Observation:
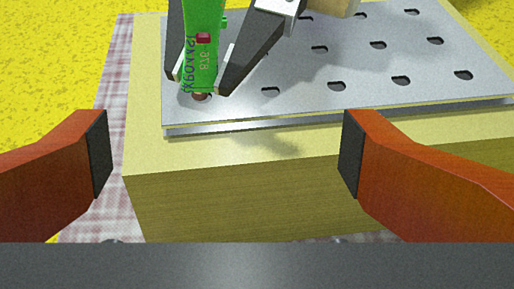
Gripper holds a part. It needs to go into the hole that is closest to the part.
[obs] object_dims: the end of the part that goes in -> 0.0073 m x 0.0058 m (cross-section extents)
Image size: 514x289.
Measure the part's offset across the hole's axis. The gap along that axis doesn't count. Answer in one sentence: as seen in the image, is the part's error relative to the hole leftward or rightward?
Its error is leftward.
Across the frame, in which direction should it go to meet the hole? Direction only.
right
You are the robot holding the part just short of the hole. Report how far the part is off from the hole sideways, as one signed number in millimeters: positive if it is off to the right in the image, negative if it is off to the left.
-1.3 mm
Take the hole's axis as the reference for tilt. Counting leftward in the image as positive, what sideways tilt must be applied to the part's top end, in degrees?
4.7°
